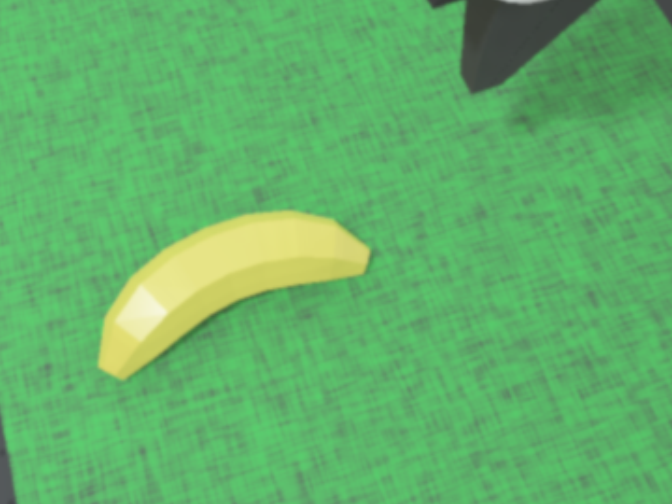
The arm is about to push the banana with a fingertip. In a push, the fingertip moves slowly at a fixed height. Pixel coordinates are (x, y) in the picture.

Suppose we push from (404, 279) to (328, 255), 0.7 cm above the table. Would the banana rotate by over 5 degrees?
Yes.
